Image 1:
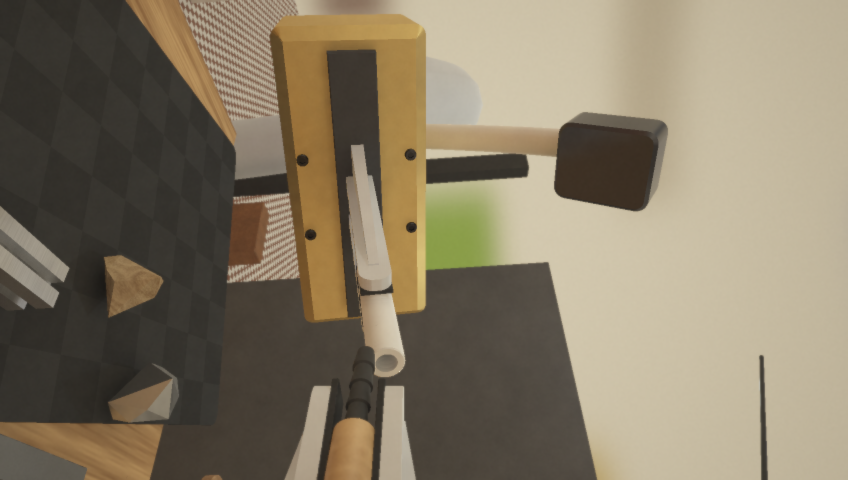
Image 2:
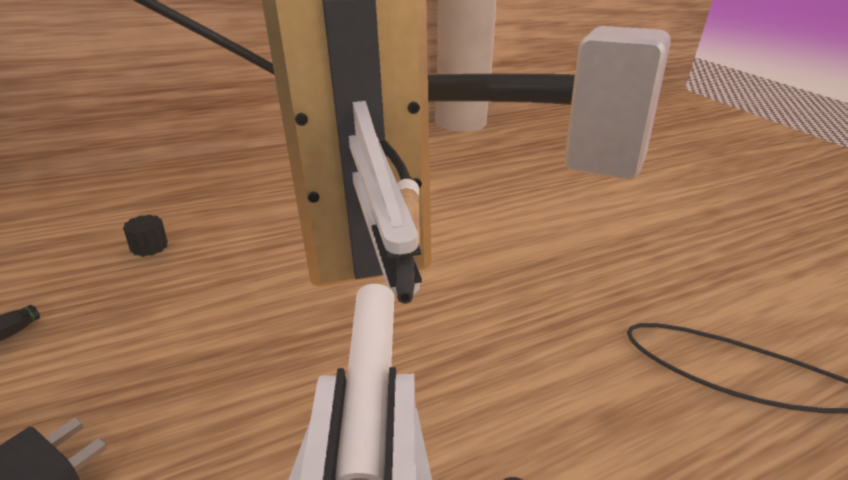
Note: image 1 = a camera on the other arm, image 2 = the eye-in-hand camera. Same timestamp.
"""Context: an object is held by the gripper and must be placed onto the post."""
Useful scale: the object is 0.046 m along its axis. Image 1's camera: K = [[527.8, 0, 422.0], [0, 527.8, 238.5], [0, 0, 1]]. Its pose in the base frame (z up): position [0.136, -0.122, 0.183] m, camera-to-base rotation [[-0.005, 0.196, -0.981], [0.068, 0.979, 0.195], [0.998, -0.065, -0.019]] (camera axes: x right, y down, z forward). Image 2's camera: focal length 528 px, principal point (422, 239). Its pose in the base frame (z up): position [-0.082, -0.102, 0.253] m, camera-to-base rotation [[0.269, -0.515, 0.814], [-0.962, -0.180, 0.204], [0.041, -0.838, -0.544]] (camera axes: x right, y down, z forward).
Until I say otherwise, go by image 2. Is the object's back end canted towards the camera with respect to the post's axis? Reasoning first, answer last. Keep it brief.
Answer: If it were straight, the object would be seen about 39° from end-on
It's seen about 48° from end-on
Its back end leans 48 - 39 = 9° away from the camera, so its leading end points towards the camera
Answer: no
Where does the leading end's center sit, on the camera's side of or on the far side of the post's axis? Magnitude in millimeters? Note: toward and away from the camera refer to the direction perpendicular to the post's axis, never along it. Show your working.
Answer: Image 2: leading end at (375, 295), post at (404, 297)
Image 1: leading end at (386, 363), post at (366, 352)
Let g be the gap along the axis, d the offset away from image 2's camera, and s the offset to the right in image 2
s ≈ -7.4 mm
In image 2 it looks -0.3 mm out along the axis: 0.62 g + 0.78 d + 0.03 s = -0.3
In image 1 it looks -1.9 mm out along the axis: 0.65 g - 0.2 d + 0.74 s = -1.9
Solving: g = 4.4 mm, d = -3.6 mm
Answer: 3.6 mm to the camera's side
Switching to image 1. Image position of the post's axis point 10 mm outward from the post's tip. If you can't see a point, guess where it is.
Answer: (369, 326)
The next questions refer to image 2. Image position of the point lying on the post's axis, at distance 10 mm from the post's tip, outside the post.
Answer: (404, 323)
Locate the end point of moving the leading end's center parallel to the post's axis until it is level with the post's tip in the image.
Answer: (376, 285)
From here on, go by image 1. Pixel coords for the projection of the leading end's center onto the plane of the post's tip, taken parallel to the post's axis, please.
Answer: (385, 375)
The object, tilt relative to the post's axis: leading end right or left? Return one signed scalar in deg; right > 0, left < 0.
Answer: 9
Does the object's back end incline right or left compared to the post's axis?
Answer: left
